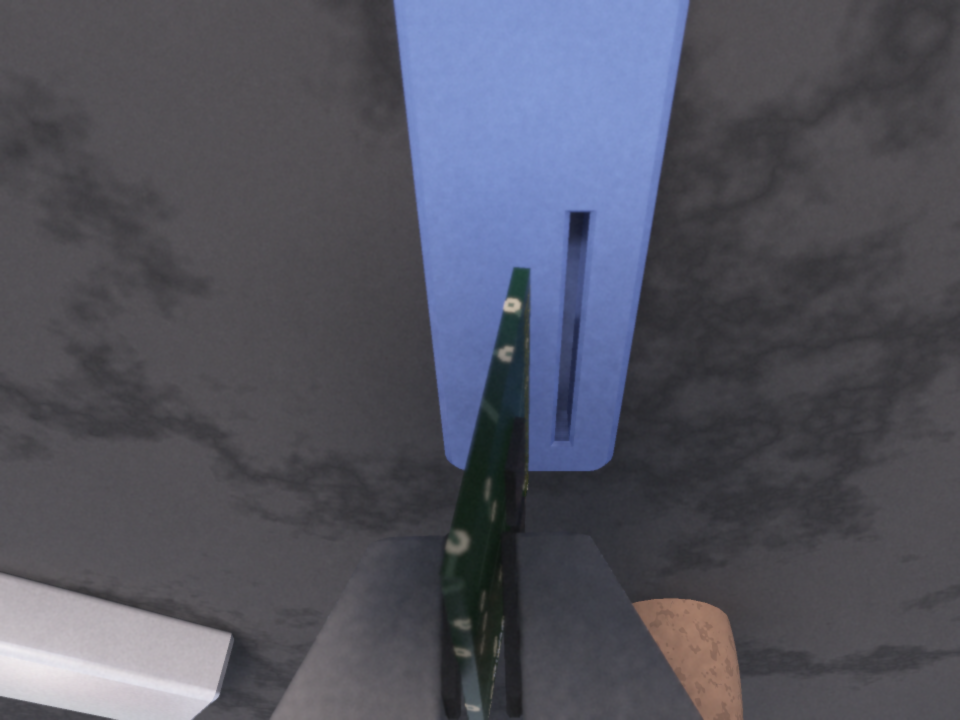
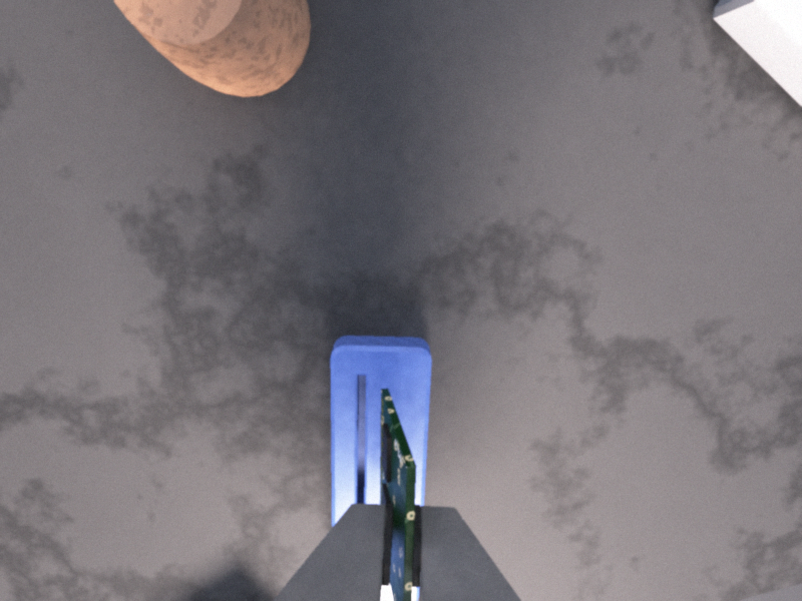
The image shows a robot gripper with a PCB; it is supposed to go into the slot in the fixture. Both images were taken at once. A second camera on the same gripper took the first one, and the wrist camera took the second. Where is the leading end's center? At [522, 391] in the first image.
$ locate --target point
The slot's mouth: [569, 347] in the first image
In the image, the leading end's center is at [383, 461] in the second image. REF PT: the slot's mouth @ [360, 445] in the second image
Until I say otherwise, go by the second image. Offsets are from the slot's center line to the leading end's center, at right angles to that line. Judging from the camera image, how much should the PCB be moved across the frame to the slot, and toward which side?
5.6 mm toward the left
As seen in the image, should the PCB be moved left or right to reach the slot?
Left
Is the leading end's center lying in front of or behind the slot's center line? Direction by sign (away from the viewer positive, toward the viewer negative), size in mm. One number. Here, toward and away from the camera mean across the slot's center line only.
-0.5
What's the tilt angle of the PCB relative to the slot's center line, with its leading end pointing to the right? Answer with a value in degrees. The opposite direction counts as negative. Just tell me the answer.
-9
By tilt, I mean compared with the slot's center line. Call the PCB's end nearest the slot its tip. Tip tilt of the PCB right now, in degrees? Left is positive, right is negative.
+9°
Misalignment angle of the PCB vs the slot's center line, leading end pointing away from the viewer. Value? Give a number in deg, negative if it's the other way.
3
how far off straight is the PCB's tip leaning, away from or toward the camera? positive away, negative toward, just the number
+3°
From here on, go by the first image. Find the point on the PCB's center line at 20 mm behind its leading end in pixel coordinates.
[490, 556]
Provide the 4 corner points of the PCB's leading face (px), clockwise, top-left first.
[513, 265], [531, 266], [528, 480], [516, 479]
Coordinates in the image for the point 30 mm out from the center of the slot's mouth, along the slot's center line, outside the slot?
[590, 588]
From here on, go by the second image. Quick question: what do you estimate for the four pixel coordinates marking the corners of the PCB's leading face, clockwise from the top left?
[380, 388], [387, 387], [385, 528], [379, 529]
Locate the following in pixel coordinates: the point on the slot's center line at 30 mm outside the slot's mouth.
[350, 537]
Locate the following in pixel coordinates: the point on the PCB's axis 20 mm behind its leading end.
[398, 519]
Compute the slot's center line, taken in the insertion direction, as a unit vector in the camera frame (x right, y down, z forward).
[-0.01, -0.29, 0.96]
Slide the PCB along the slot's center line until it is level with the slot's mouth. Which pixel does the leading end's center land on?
[384, 444]
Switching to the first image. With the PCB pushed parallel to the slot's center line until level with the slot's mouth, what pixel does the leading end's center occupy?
[521, 349]
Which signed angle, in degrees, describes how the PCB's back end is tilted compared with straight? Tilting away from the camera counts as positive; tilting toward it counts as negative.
+2°
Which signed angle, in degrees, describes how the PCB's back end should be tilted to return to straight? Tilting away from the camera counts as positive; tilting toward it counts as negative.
-2°
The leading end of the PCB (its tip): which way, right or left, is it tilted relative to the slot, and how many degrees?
Right, 9°
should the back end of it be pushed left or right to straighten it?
right
